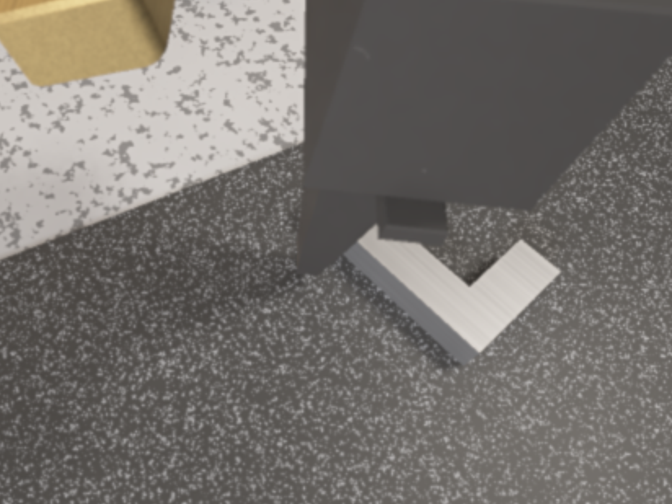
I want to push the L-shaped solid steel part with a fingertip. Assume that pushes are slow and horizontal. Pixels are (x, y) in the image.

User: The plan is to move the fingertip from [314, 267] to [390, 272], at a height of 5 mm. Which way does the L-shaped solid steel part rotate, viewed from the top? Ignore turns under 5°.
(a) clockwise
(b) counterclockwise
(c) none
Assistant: a
